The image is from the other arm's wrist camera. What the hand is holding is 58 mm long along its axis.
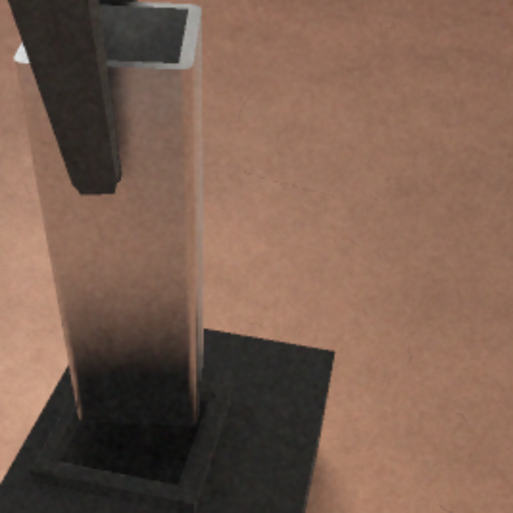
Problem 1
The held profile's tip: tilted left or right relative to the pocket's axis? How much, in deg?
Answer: right, 1°
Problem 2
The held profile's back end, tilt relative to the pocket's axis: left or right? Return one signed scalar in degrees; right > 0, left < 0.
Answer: -1
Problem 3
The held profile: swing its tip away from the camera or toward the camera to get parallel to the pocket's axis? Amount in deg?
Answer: toward, 1°
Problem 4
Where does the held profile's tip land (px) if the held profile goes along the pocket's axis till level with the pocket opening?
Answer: (145, 416)
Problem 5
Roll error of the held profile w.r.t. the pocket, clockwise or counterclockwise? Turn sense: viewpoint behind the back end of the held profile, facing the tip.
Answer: counterclockwise
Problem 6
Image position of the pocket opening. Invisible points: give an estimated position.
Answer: (136, 425)
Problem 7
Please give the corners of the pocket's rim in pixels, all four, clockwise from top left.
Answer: (100, 376), (208, 396), (177, 480), (59, 457)
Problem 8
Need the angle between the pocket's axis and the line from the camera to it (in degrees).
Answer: 44°
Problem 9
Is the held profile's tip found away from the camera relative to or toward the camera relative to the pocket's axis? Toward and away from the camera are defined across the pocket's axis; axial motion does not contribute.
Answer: away
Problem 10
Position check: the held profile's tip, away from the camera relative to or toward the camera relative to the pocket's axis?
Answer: away
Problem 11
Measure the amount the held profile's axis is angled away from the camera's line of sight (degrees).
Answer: 46°
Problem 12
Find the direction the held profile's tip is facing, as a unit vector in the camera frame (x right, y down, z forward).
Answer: [-0.04, 0.68, 0.73]
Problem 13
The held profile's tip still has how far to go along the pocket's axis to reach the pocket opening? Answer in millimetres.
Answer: 9 mm
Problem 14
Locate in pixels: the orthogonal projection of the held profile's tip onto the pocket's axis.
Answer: (134, 391)
